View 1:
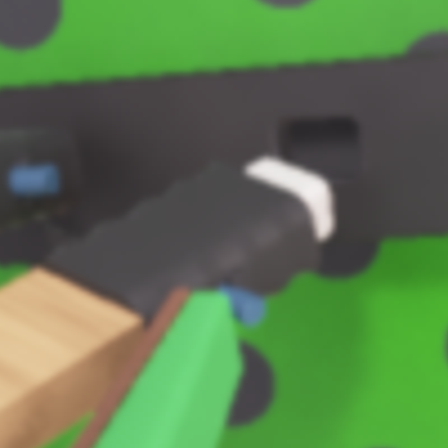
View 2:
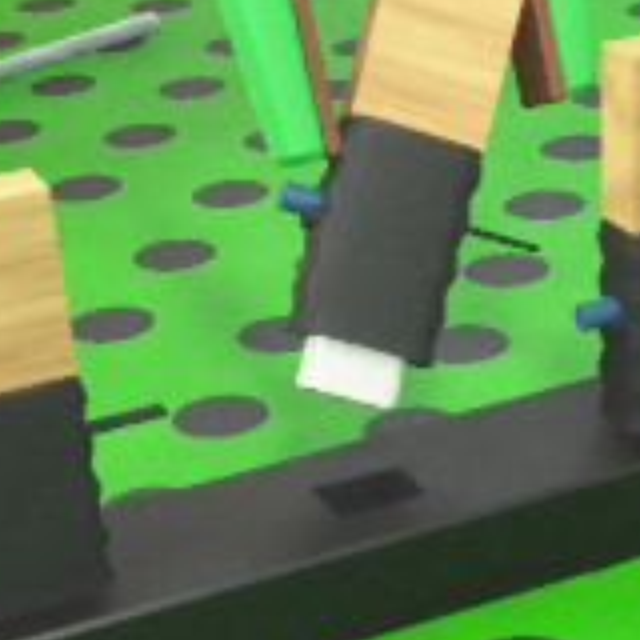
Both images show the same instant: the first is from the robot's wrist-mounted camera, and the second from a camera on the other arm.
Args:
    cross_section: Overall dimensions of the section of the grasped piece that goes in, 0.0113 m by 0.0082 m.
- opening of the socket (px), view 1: (317, 150)
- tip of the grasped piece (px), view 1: (297, 195)
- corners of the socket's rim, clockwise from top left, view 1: (271, 121), (355, 115), (362, 178), (279, 184)
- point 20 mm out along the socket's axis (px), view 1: (262, 167)
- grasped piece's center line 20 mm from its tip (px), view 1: (175, 270)
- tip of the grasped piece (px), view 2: (344, 398)
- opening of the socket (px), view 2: (369, 489)
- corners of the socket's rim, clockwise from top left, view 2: (310, 487), (397, 463), (428, 491), (339, 516)
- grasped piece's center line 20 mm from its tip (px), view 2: (386, 232)
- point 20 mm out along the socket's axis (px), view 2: (357, 334)
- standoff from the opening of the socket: 10 mm
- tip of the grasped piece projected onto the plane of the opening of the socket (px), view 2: (350, 473)
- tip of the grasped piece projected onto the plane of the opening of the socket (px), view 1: (323, 185)
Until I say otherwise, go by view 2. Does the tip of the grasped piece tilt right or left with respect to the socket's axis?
left
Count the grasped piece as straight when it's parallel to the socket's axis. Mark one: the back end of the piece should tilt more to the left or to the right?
left
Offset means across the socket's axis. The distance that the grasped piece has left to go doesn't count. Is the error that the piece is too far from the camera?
Yes
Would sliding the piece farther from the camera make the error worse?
Yes
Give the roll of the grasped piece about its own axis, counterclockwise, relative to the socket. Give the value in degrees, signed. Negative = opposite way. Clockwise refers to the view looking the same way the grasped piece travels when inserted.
-15
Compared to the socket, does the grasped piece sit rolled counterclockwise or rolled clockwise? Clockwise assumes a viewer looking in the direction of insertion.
clockwise
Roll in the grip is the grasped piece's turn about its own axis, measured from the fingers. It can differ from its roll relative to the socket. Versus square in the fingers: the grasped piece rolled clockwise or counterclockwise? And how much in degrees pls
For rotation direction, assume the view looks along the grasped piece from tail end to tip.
4° clockwise
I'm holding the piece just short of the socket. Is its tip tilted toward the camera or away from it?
Toward the camera.
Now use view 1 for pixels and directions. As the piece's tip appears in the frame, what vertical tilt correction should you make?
Tip tilted down
